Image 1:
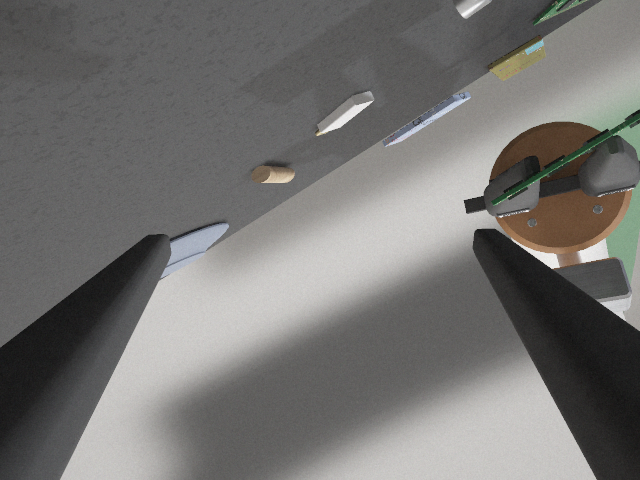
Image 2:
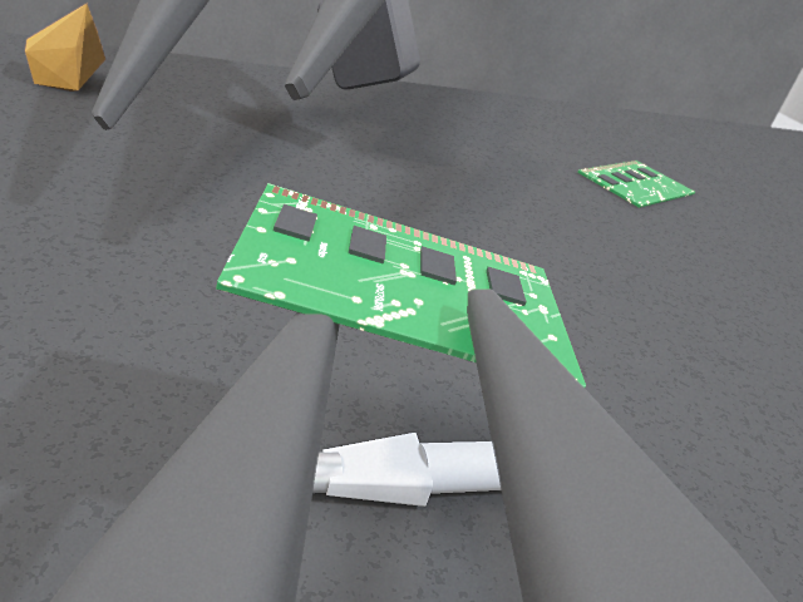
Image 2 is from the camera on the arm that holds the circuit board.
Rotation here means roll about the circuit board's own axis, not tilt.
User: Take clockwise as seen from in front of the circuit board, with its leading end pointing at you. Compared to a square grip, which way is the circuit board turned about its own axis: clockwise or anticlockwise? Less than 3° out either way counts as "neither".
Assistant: Anticlockwise
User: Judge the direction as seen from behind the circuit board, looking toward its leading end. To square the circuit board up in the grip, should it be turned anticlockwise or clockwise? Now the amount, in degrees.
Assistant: Anticlockwise, 19°
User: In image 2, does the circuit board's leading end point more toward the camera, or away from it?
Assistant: Away
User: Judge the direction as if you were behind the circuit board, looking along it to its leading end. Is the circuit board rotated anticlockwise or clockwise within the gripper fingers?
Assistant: Clockwise
